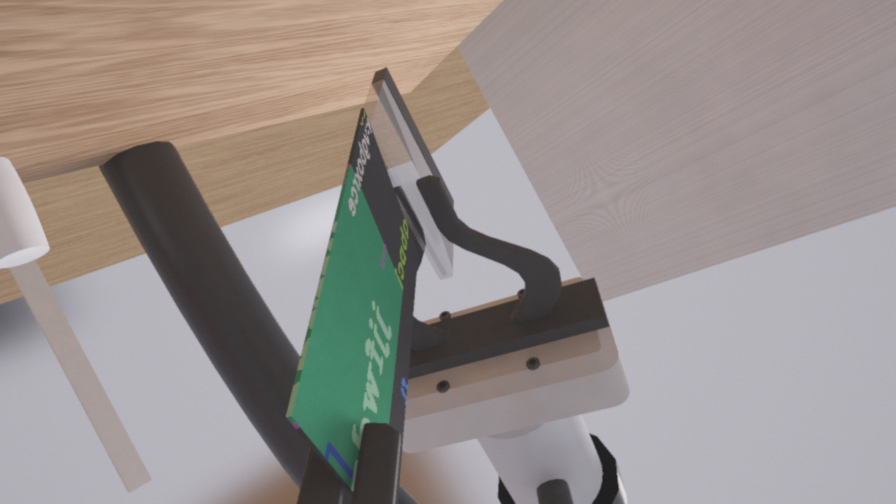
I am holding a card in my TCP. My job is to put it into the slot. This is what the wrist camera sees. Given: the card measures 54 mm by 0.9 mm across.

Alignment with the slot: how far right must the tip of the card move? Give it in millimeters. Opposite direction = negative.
5.4
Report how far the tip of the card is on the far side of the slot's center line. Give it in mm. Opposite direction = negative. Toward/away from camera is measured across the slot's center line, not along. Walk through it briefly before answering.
Tip at (392, 189), slot at (408, 210)
Gap along the axis ≈ 4.8 mm
Pushed straight in, it lands at (394, 181)
Its miss has a component of 26.2 px closer to the camera
Scale that way ≈ 2.88 px/mm
Offset = 26.2 / 2.88 = 9.1 mm
So: -9.1
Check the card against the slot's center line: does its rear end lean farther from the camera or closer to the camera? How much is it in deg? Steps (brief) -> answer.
If it were straight, the card would be seen about 31° from end-on
It's seen about 39° from end-on
Its rear end leans 39 - 31 = 8° farther from the camera, so its tip points closer to the camera
So: 8 deg farther
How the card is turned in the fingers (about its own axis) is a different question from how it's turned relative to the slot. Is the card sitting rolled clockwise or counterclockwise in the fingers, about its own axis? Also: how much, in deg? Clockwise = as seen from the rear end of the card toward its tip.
13 deg counterclockwise
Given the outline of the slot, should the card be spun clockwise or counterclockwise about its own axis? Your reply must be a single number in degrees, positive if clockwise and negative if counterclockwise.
-11
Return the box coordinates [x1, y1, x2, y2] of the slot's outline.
[363, 133, 446, 274]
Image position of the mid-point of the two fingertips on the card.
(358, 428)
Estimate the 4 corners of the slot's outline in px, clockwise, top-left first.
(363, 135), (368, 133), (446, 272), (441, 274)
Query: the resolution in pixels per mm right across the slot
3.3
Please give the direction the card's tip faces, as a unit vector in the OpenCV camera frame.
[0.02, -0.71, 0.71]
